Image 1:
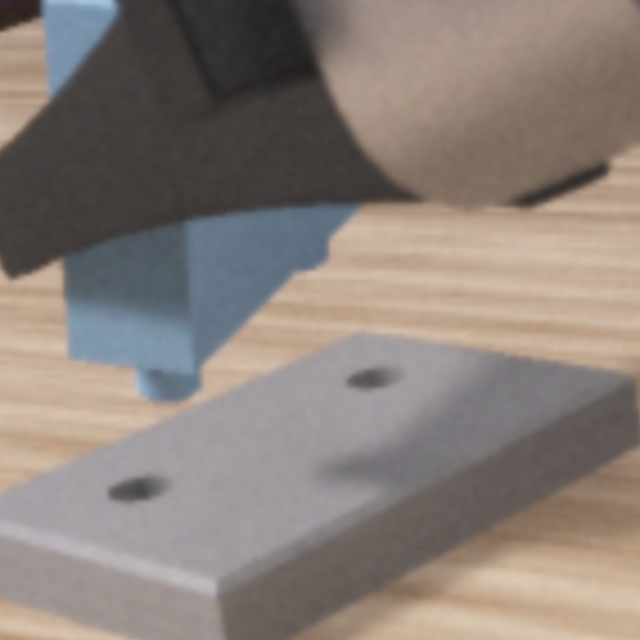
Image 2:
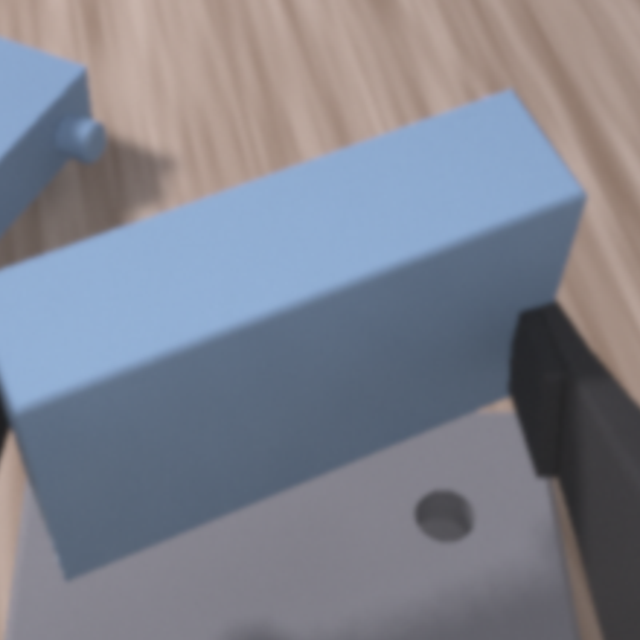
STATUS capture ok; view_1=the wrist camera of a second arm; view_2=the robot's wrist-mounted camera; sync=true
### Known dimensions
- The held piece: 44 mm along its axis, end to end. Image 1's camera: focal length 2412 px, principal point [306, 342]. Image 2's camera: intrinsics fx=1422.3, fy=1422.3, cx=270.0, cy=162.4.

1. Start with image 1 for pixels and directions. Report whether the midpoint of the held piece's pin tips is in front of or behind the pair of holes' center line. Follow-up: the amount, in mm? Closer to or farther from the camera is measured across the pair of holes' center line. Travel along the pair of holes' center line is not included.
In front, 1 mm
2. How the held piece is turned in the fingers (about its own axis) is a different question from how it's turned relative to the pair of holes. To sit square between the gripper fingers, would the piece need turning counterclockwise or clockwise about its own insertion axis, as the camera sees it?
Clockwise
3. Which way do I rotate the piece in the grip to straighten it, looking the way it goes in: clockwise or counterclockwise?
clockwise
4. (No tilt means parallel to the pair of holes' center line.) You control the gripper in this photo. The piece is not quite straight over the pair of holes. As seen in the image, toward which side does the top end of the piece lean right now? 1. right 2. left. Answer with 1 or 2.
1
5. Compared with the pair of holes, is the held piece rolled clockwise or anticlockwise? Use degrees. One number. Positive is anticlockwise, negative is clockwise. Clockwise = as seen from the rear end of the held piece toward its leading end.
24
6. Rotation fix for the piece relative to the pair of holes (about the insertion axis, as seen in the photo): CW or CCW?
CW
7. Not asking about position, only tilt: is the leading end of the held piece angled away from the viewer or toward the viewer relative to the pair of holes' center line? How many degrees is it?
Away, 7 degrees
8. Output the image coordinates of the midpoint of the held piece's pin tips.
[238, 323]
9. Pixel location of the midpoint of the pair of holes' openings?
[263, 431]
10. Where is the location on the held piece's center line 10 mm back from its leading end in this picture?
[234, 239]
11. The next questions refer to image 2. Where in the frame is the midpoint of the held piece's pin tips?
[279, 455]
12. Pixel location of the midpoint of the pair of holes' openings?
[290, 517]
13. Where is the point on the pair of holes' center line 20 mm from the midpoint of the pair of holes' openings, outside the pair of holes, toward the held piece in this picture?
[292, 416]
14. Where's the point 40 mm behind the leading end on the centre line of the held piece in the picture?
[284, 261]
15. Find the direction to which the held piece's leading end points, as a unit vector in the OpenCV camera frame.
[-0.01, 0.60, 0.80]
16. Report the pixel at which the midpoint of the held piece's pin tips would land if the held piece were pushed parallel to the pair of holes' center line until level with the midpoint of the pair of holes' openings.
[279, 520]
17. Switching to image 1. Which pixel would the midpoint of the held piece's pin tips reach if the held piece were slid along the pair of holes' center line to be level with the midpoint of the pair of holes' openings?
[256, 435]
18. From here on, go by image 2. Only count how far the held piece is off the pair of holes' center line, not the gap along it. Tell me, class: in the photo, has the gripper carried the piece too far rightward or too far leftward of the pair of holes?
It has carried it too far leftward.
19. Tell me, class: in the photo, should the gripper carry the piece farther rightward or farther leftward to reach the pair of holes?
It should carry it farther rightward.
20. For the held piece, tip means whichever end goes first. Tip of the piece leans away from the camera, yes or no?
Yes
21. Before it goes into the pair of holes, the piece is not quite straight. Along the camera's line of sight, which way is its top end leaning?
Toward the camera
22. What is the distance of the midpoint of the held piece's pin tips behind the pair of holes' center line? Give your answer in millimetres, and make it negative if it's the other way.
0
